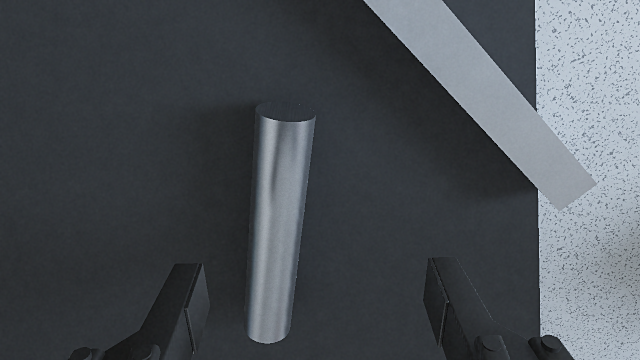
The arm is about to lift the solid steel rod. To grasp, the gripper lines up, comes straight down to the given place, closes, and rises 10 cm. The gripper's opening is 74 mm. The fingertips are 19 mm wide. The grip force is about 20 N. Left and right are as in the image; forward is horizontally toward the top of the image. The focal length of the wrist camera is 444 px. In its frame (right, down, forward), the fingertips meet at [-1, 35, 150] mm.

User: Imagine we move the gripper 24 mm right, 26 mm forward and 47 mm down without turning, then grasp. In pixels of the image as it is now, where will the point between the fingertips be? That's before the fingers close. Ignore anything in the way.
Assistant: [374, 153]

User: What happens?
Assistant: A finger hits the solid steel rod on the way in.

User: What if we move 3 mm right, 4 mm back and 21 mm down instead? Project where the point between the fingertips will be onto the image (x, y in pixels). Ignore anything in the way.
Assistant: [323, 253]

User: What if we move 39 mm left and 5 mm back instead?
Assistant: [203, 296]

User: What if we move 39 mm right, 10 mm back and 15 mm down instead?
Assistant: [419, 273]
